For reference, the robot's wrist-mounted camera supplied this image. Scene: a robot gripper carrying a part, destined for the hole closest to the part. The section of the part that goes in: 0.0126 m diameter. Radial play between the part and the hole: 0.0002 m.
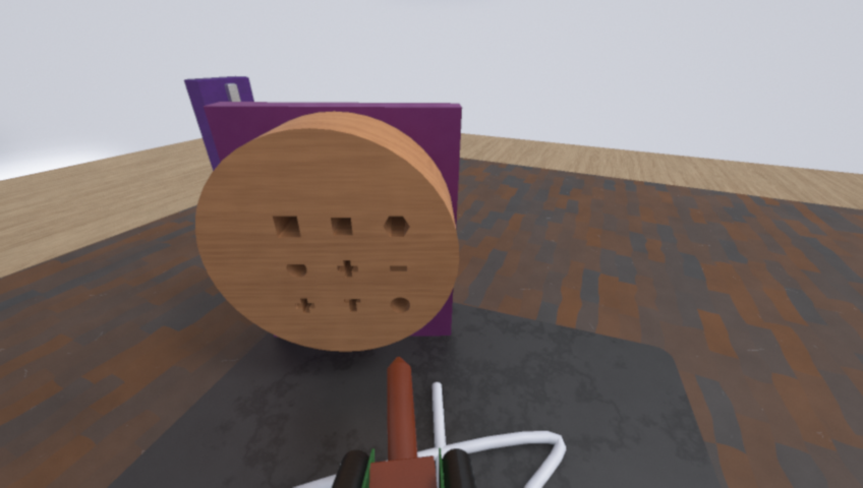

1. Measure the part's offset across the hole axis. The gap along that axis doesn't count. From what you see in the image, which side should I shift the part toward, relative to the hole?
The left

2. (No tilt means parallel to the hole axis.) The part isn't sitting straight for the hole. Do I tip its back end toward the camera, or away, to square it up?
Toward

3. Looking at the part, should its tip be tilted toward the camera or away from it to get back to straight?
away

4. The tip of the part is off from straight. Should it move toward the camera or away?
away

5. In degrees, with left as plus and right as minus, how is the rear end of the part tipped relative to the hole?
-5.9°

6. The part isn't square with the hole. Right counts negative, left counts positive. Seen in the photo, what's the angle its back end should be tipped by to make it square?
5.9°

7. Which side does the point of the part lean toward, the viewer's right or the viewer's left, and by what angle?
The viewer's left, 5.9°

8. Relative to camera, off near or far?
Far

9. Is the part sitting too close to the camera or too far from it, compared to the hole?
Too far
